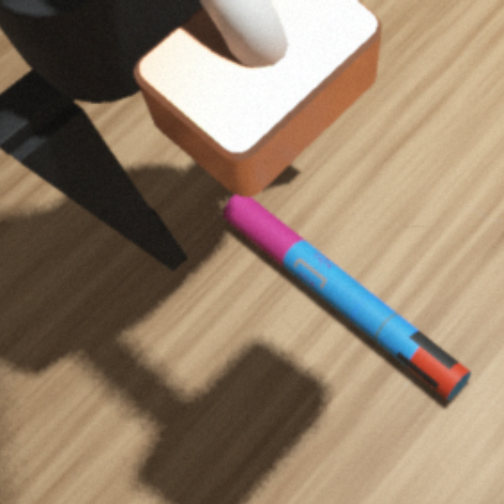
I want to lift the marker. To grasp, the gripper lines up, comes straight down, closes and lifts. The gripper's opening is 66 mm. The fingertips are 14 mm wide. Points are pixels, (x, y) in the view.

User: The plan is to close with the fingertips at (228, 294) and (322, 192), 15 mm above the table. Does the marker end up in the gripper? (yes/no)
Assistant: no
